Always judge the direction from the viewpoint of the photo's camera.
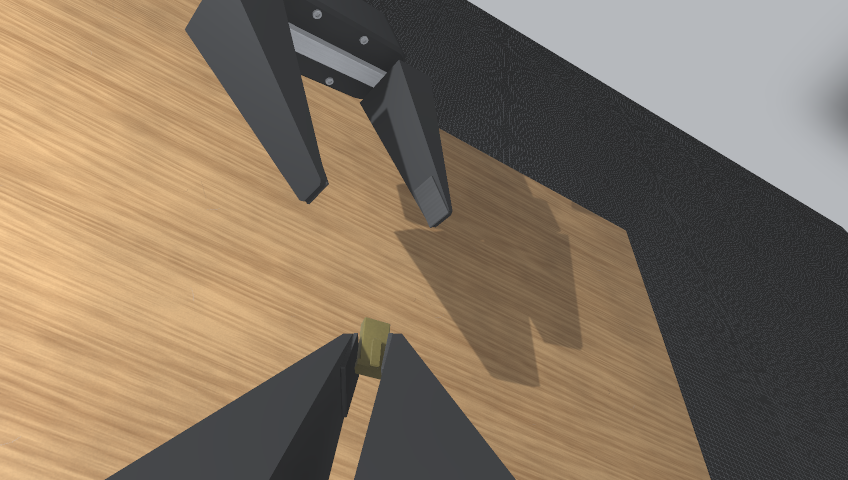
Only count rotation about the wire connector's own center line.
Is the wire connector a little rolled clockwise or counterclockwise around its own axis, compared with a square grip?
Clockwise
